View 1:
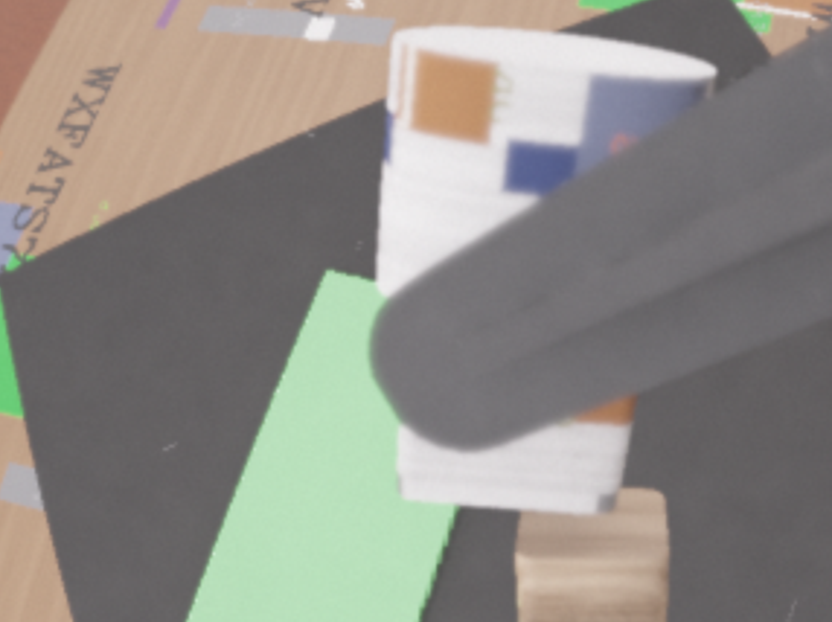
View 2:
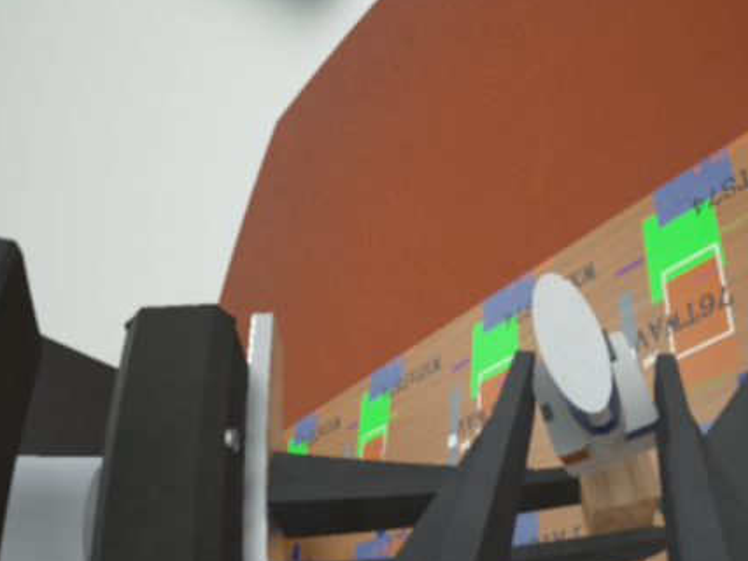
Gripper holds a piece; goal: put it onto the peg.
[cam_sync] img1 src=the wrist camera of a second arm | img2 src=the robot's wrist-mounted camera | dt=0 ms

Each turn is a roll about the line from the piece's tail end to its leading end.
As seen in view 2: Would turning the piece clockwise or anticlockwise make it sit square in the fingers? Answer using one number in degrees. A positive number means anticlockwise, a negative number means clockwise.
-21.1
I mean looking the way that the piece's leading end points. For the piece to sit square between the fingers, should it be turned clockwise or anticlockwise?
clockwise
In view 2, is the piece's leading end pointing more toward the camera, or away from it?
away
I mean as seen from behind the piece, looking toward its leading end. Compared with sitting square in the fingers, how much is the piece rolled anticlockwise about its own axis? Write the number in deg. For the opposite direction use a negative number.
+21.1
